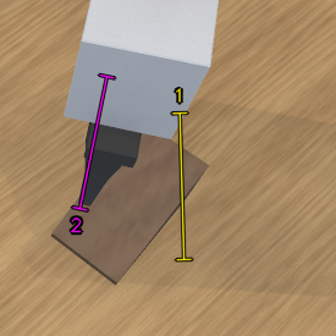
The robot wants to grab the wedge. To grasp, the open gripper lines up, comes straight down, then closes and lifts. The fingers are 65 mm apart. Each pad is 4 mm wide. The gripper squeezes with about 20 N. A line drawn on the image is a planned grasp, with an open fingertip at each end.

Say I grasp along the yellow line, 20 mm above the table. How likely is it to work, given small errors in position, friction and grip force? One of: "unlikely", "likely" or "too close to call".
unlikely
